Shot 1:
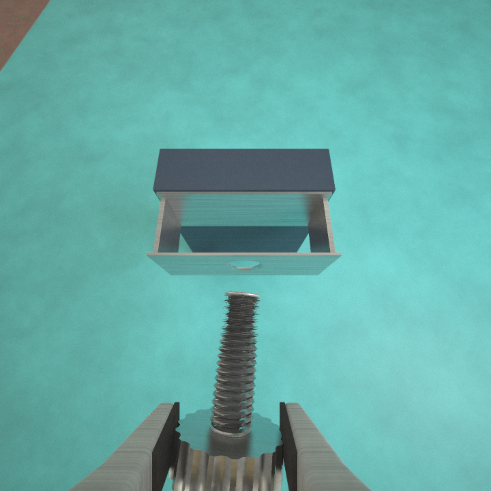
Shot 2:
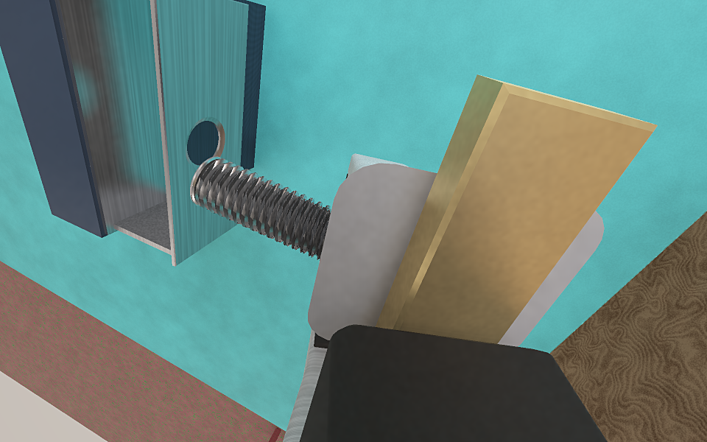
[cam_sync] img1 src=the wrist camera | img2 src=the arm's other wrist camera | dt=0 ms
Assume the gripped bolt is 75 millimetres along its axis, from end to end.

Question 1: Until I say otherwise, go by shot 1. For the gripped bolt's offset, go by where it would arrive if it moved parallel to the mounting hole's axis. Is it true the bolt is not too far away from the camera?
Yes
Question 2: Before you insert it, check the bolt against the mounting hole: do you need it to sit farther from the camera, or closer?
Farther
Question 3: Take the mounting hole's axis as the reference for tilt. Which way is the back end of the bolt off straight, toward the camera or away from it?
Away from the camera, by 4°.
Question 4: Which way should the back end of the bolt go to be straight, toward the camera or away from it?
Toward the camera, by 4°.
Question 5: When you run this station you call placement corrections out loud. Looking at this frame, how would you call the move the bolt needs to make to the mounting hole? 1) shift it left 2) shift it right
2
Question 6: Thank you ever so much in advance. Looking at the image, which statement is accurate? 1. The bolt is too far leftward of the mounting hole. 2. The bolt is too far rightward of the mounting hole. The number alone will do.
1
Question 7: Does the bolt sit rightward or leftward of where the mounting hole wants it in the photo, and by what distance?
Leftward, 0.9 mm
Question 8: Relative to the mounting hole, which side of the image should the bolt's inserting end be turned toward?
Left
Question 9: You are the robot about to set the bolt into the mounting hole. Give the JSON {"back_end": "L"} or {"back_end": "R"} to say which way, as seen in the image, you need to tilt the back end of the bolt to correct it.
{"back_end": "R"}
